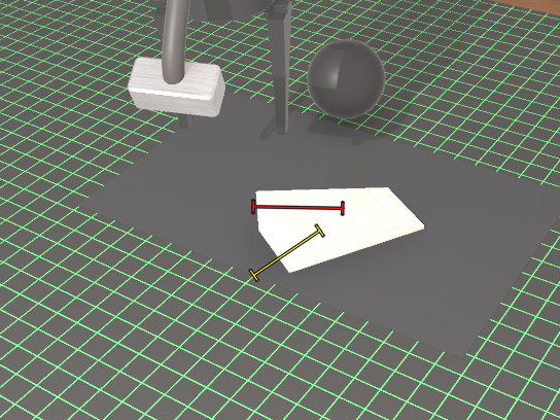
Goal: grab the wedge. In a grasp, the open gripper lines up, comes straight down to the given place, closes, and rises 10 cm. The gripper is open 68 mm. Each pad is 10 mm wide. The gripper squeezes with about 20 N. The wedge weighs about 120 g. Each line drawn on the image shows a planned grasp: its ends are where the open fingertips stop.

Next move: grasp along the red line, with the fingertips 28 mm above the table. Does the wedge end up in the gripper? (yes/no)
no
